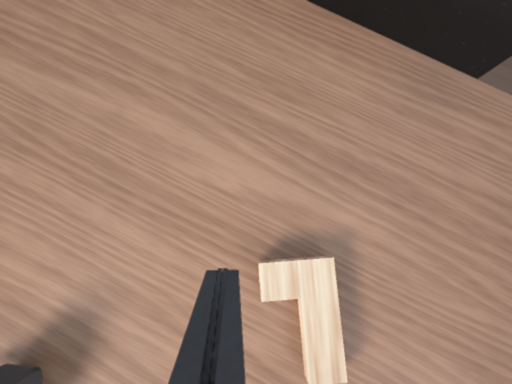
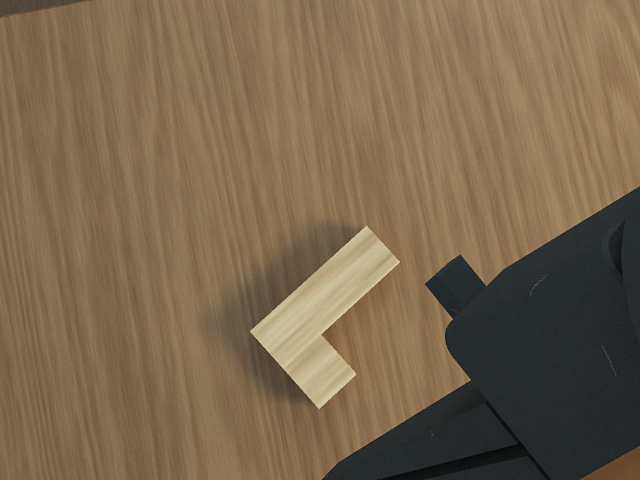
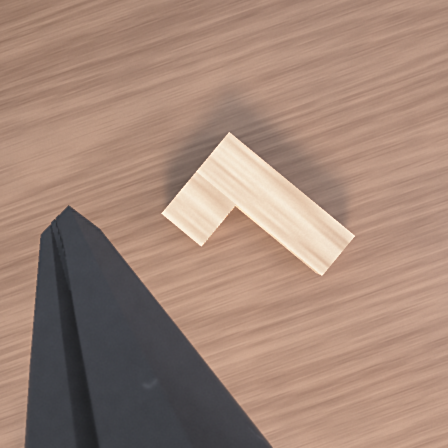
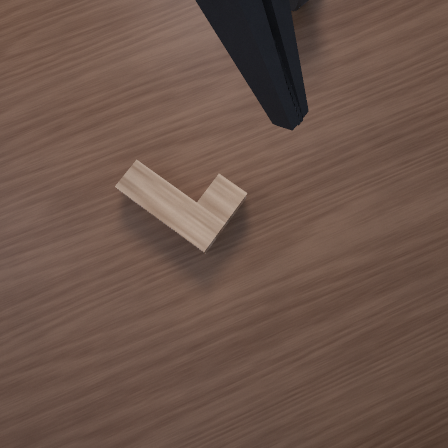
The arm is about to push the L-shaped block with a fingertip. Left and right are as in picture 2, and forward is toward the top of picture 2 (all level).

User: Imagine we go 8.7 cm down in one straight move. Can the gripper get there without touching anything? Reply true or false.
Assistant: true
